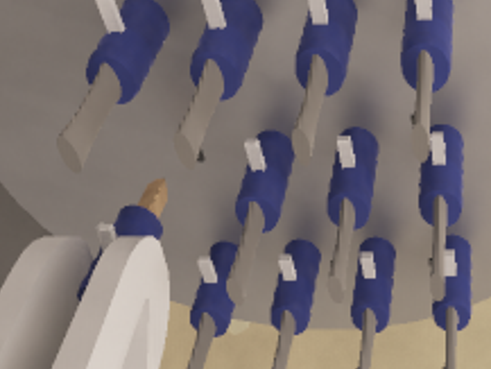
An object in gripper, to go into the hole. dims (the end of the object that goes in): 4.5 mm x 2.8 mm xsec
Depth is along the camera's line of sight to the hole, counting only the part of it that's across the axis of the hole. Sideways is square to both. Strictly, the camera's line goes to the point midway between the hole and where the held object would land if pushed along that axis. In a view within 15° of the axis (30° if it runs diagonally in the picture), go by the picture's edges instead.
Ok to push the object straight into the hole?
No. Swing the object's tail end 3° right and 3° closer to the camera, pivoting on its tip. Twist it 8° counterclockwise, as seen from its tail end. Shift the object 2.7 mm right and 1.8 mm closer to the camera. Then push it straight in.
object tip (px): [161, 182]
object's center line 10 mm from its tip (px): [136, 232]
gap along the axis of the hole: 6.5 mm
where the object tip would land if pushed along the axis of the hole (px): [173, 154]
